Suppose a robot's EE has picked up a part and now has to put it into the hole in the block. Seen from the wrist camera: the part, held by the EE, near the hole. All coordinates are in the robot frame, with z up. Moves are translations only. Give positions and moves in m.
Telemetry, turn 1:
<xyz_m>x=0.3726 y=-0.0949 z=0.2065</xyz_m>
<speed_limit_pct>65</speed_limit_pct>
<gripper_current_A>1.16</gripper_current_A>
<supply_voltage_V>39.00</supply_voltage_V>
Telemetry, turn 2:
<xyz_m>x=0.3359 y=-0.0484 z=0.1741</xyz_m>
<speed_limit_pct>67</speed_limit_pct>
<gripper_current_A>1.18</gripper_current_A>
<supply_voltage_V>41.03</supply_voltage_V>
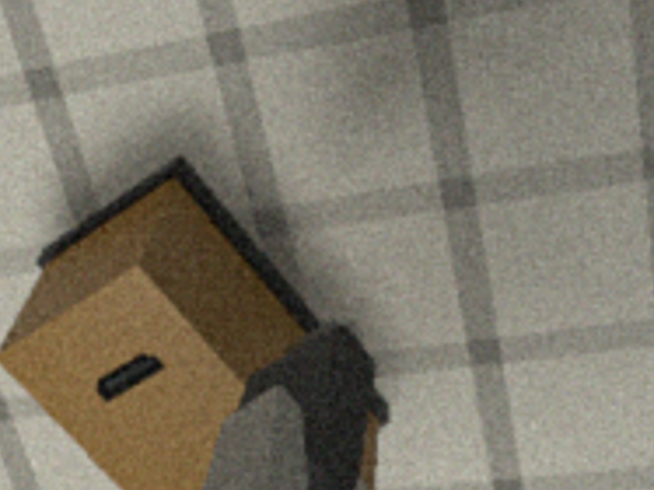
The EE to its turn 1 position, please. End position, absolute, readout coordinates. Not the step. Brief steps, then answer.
Now at x=0.3359 y=-0.0484 z=0.1741
Move by x=0.0367 y=-0.0465 z=0.0324
x: 0.3359 + 0.0367 = 0.3726
y: -0.0484 - 0.0465 = -0.0949
z: 0.1741 + 0.0324 = 0.2065
Answer: x=0.3726 y=-0.0949 z=0.2065
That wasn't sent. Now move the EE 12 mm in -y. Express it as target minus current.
x=0.0000 y=-0.0120 z=0.0000
